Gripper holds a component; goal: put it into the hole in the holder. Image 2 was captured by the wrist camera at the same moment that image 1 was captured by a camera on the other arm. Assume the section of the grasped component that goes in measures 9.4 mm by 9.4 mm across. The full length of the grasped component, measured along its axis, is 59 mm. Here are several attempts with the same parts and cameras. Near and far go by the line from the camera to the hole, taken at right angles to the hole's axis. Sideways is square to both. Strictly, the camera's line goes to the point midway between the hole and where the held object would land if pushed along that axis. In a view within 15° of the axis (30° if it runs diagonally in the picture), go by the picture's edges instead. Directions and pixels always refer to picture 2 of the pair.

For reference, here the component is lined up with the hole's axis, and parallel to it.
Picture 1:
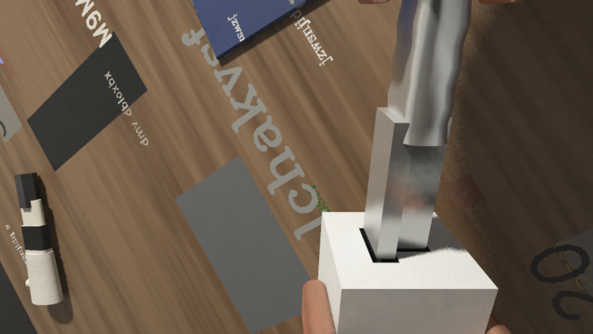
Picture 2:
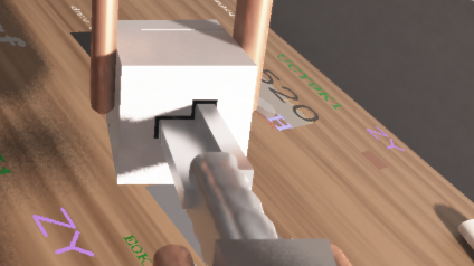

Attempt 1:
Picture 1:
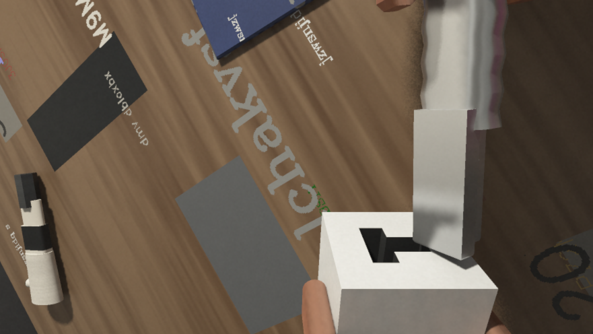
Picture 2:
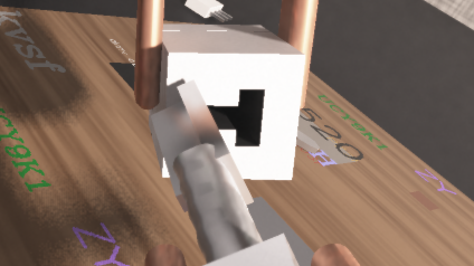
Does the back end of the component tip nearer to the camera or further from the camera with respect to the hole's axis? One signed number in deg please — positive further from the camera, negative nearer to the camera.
+12
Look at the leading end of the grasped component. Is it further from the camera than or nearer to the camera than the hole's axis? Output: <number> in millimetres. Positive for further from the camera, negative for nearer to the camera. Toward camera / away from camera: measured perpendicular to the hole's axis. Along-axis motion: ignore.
-6.1

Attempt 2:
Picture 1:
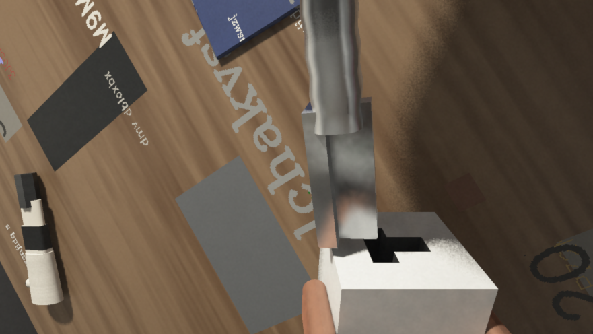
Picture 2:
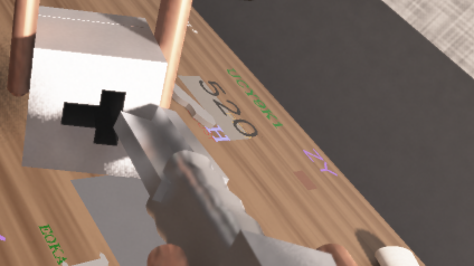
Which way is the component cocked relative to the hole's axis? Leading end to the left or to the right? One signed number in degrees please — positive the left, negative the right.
+9
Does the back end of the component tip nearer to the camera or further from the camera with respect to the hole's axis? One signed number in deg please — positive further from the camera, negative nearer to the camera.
+3
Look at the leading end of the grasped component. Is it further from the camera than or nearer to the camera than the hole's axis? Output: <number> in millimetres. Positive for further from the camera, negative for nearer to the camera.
+2.6

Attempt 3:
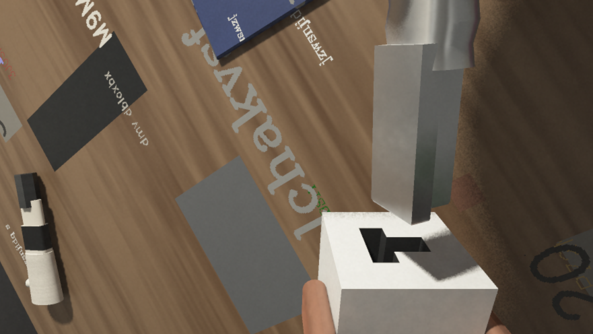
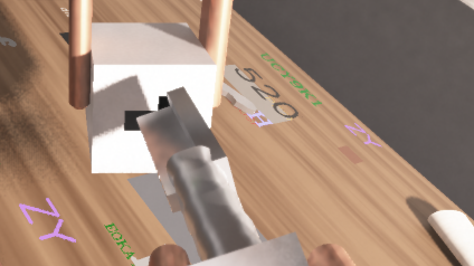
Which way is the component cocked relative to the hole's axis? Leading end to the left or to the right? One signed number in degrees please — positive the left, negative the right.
+3
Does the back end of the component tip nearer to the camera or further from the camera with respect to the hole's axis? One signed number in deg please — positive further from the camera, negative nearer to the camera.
+5
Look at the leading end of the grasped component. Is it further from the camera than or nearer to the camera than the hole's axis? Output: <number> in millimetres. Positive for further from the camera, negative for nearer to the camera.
-5.5
